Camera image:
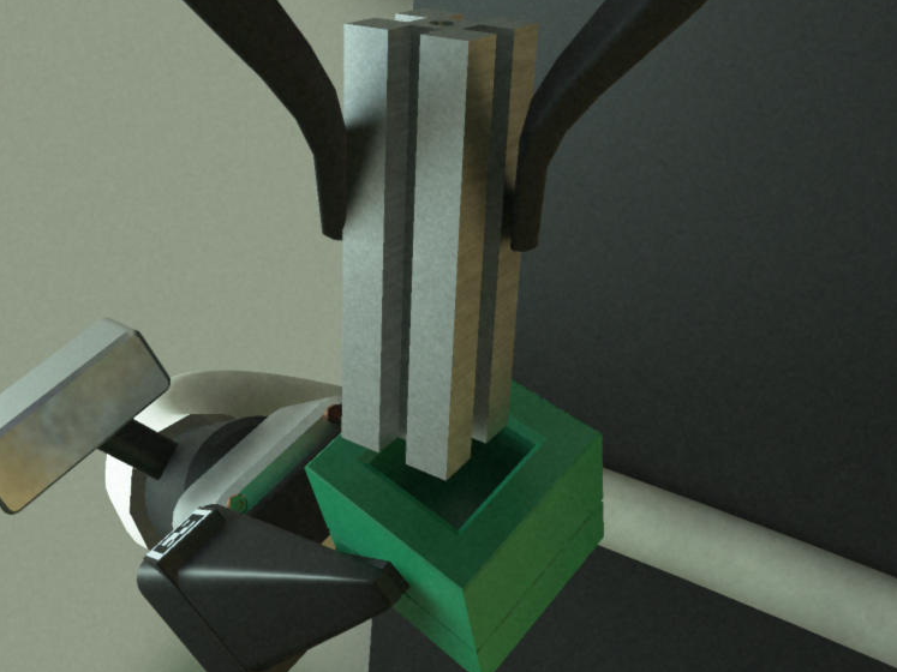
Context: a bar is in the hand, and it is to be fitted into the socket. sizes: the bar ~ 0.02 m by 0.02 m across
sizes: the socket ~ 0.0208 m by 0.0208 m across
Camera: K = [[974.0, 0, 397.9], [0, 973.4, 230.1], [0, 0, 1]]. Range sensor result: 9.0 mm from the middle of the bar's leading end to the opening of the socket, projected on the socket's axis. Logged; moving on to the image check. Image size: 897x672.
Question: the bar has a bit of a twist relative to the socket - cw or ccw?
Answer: ccw
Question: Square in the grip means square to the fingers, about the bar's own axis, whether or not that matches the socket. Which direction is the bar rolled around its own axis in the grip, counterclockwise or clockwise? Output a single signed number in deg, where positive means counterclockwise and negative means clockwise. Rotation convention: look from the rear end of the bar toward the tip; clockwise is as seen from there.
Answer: -28
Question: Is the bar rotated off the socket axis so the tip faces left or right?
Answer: left
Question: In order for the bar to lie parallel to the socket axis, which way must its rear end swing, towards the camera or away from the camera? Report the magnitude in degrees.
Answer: 21 degrees towards
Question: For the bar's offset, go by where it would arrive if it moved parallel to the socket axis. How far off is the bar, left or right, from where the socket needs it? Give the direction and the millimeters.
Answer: 3.4 mm left
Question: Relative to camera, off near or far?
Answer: Near
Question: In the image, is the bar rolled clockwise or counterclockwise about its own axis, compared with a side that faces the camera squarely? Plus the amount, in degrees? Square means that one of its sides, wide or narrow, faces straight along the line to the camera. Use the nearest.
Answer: 31 degrees clockwise
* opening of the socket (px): (451, 449)
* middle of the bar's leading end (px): (426, 430)
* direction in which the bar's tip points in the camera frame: [-0.03, 0.93, 0.36]
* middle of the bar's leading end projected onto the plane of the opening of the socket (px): (433, 460)
